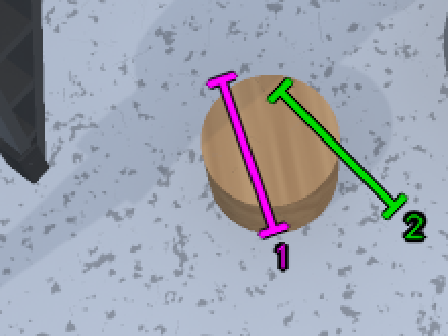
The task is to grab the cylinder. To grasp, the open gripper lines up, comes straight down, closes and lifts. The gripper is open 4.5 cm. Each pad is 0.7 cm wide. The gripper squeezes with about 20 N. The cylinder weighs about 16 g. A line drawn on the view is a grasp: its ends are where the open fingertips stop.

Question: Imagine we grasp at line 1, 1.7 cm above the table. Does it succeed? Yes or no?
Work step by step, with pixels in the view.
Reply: Open fingertips: [221, 80] and [273, 230]
Way in: clear.
The fingers overlap it by 0.9 cm from their tips.
Width at the pads: 3.5 cm
Once gripped, the pads press on it about 5° from head-on.
Weight: about 16 g
Center of mass: [271, 155], 0.6 cm horizontally from the middle of where it's gripped
The pads can hold that.
Answer: Yes
